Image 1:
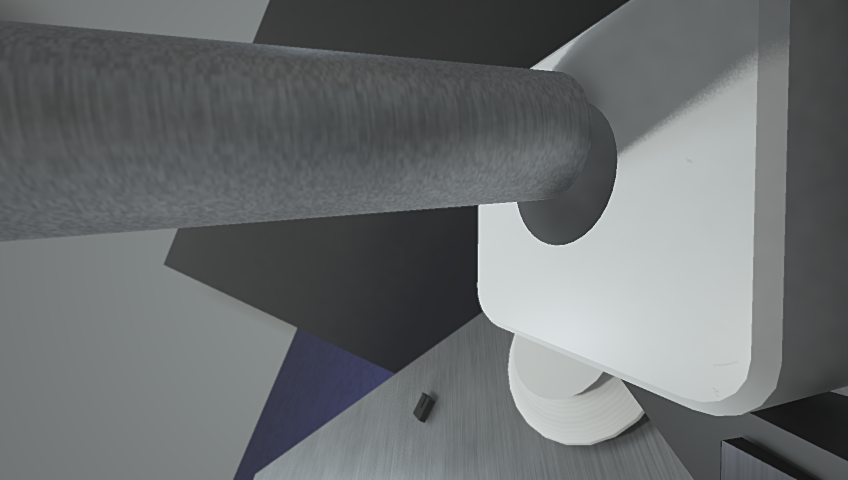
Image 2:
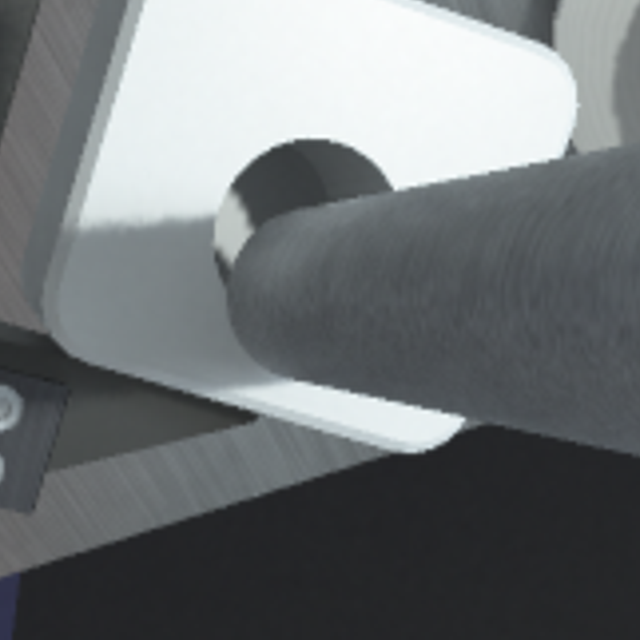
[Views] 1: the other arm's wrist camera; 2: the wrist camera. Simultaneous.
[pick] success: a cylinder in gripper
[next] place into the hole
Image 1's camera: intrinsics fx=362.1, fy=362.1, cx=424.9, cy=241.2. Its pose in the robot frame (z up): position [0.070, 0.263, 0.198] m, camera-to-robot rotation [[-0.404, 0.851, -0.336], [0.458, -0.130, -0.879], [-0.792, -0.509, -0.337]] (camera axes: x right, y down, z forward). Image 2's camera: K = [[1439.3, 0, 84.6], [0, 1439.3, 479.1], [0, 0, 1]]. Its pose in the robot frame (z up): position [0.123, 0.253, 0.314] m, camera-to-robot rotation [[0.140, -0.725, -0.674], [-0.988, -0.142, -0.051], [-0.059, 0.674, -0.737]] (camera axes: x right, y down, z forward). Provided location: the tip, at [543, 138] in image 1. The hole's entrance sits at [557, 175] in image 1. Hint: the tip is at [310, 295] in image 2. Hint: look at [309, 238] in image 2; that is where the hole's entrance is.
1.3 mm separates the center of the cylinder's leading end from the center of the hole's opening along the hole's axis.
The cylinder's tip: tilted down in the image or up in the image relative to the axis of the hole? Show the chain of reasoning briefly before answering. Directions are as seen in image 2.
Tip at [310, 295]
50 mm back along its center line: [481, 297]
If it were straight, that would be at [472, 364]
The difference has a component of 65.5 px up in the image
At about 11.91 px/mm, that's 65.5 / 11.91 = 5.5 mm
Its tail end leans asin(5.5 / 50) = 6° that way, so its tip points down in the image
Answer: down
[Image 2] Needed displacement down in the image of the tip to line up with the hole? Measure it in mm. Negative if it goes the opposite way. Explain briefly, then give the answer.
Tip at [310, 295], hole at [309, 238]
Gap along the axis ≈ 1.3 mm
Pushed straight in, it lands at [307, 294]
Its miss has a component of 53.6 px down in the image
Scale that way ≈ 8.51 px/mm
Offset = 53.6 / 8.51 = 6.3 mm
Answer: -6.3
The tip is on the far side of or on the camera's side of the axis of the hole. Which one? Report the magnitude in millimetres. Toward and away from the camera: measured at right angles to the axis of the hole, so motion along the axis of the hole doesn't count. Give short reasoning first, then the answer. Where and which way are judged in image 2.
Image 2: tip at [310, 295], hole at [309, 238]
Image 1: tip at [543, 138], hole at [557, 175]
Let g be the gap along the axis, d the offset away from image 2's camera, and s the offset downward in image 2
s ≈ 6.3 mm
In image 2 it looks 2.2 mm out along the axis: 0.29 g + 0.96 d - 0.06 s = 2.2
In image 1 it looks 3.2 mm out along the axis: 0.76 g + 0.64 d + 0.11 s = 3.2
Solving: g = 1.4 mm, d = 2.3 mm
Answer: 2.3 mm to the far side
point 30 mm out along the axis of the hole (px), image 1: [378, 159]
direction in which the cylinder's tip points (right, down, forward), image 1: [0.92, -0.11, 0.38]
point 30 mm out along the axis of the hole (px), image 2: [393, 262]
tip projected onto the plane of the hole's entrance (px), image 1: [549, 139]
